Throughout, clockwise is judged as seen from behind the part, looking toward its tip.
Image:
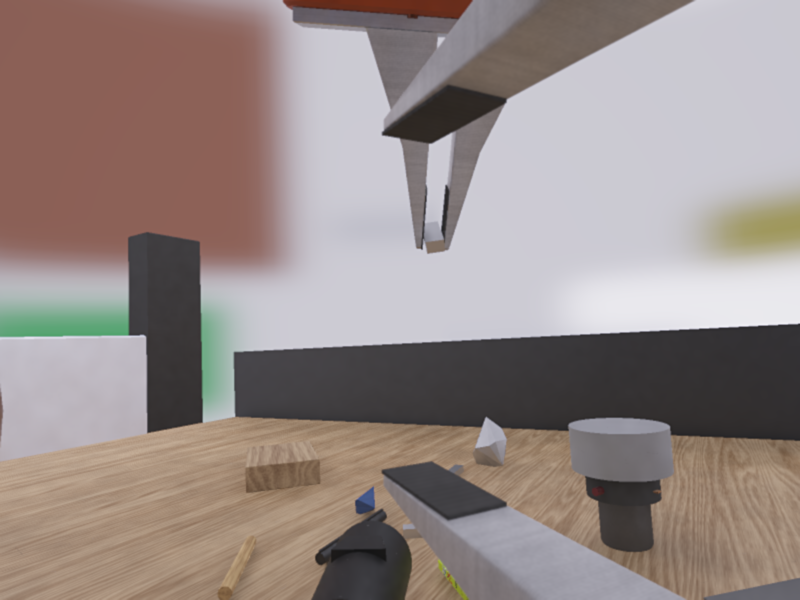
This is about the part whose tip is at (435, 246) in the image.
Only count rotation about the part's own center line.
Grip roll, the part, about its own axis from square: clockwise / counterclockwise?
clockwise
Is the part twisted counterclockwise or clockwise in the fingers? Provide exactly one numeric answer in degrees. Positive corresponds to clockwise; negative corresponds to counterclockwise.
+11.4
